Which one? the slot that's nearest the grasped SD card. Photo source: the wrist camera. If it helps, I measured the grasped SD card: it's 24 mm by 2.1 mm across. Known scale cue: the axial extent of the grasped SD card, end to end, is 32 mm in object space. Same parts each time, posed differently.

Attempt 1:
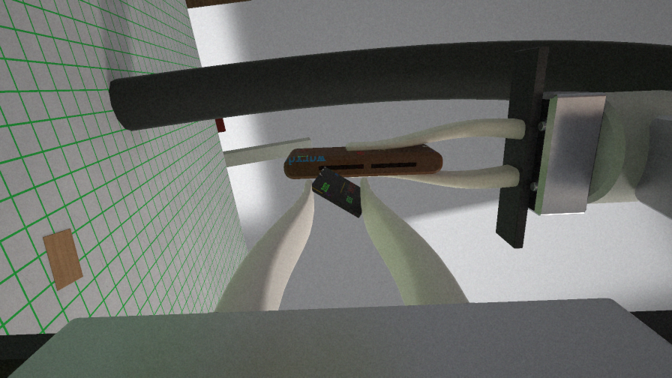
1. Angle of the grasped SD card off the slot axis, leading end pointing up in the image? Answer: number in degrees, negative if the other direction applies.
1
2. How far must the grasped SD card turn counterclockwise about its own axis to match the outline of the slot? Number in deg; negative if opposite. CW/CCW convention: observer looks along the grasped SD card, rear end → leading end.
32
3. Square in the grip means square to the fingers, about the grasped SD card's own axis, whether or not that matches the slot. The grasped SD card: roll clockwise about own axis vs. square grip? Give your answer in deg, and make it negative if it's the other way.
31
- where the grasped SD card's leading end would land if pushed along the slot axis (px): (343, 173)

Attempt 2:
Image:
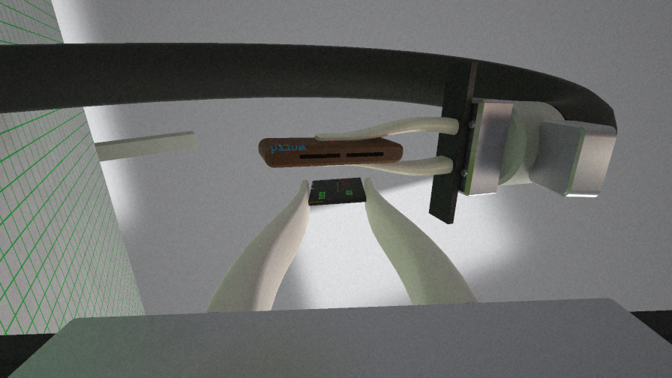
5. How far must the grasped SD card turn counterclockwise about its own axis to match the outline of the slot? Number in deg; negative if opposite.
-6
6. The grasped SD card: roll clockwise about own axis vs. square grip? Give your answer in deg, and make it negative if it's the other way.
-2
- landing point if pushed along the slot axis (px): (319, 167)
